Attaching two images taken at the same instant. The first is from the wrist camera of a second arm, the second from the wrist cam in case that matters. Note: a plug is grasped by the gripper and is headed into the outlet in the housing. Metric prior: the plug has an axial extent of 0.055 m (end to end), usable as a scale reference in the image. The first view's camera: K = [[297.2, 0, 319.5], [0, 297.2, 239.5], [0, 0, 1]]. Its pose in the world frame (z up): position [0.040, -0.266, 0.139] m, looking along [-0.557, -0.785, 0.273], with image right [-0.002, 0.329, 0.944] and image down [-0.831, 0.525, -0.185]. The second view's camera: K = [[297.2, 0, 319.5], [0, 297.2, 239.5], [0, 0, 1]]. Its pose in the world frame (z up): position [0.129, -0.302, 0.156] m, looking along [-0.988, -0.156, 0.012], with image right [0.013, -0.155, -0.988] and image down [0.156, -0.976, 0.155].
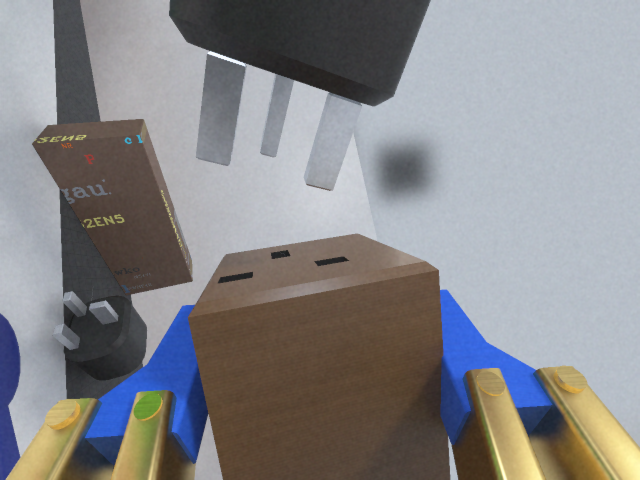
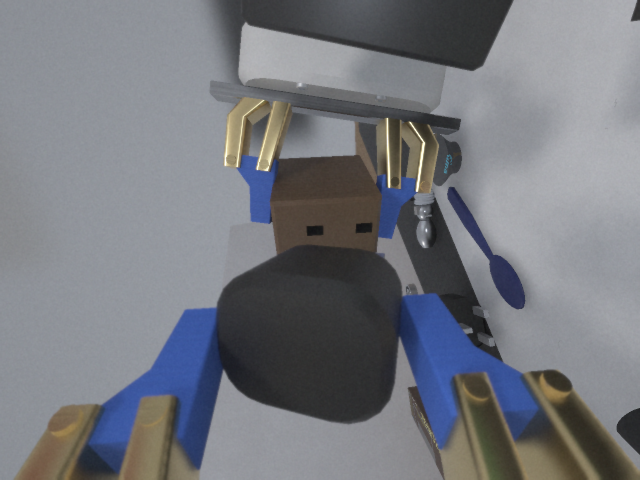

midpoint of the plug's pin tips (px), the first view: [267, 160]
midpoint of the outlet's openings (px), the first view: [282, 260]
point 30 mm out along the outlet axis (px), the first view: [264, 140]
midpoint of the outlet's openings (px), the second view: [339, 246]
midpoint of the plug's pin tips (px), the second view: [346, 278]
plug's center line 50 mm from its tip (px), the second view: [300, 343]
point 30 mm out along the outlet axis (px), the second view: [348, 291]
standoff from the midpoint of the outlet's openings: 25.0 mm
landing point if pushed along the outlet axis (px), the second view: [339, 242]
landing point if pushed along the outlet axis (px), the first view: [283, 261]

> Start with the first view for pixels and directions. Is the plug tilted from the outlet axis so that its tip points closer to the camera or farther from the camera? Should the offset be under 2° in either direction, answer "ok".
farther

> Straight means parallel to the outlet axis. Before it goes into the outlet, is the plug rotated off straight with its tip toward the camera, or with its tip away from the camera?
It's rotated with its tip away from the camera.

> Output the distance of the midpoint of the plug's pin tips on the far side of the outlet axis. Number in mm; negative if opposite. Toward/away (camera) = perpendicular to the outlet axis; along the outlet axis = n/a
-2.3

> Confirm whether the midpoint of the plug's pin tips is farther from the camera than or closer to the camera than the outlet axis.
closer
